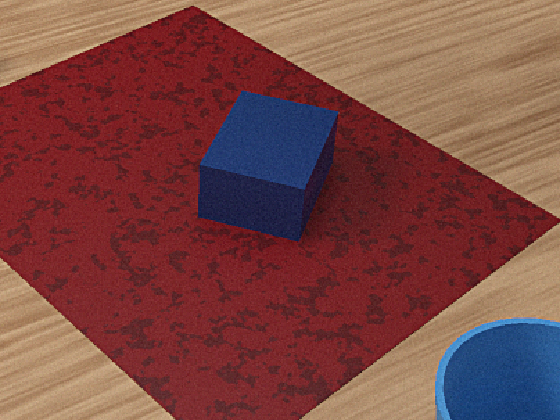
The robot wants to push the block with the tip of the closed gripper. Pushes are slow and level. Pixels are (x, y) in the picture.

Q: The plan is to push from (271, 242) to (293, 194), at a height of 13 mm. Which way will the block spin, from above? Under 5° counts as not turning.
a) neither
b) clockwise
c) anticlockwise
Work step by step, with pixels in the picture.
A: In the picture, it goes mostly up.
The center of mass is at (269, 163). Projected to the push's height, it's at (268, 171).
The push's line passes right of the center of mass.
Pushing up, right of the center of mass, turns it counterclockwise.
Answer: c
